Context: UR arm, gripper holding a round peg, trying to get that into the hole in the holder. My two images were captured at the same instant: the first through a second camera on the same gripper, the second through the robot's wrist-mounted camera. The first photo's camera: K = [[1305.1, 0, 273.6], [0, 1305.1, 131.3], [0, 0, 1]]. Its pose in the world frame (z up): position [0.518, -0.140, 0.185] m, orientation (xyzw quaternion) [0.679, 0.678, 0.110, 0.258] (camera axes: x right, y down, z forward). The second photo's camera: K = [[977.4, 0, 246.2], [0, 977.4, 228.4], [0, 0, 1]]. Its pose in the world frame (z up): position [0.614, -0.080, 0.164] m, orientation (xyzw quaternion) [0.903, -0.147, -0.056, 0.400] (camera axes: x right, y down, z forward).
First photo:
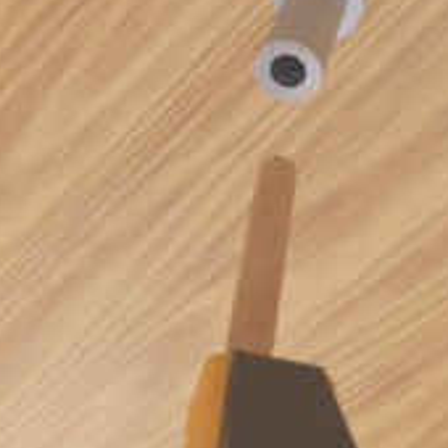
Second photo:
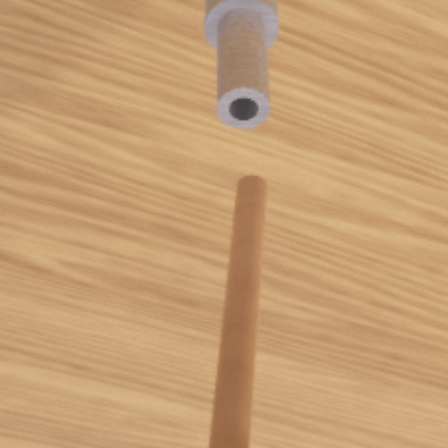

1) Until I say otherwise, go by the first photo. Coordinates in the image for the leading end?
(277, 171)
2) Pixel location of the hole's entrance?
(287, 71)
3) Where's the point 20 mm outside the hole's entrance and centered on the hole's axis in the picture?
(249, 162)
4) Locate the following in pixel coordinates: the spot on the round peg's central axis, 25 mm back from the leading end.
(254, 316)
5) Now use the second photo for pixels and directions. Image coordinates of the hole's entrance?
(243, 109)
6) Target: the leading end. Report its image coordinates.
(252, 186)
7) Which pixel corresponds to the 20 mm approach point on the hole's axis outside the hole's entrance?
(245, 209)
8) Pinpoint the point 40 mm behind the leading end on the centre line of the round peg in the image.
(229, 441)
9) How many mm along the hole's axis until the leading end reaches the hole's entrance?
18.6 mm
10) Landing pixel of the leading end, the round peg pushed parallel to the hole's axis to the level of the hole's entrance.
(249, 93)
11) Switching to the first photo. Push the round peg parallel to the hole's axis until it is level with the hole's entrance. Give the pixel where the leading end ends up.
(310, 85)
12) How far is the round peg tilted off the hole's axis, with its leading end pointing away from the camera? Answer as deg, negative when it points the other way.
+5
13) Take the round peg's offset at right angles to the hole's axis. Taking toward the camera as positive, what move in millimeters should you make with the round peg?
0.7 mm
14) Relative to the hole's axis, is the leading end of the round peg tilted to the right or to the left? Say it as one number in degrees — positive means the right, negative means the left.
-6
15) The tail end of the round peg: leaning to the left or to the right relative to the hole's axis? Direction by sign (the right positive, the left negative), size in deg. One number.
+6
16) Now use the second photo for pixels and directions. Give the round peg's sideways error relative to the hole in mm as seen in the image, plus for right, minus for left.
+0.9 mm
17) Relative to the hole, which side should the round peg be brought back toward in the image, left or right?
Left
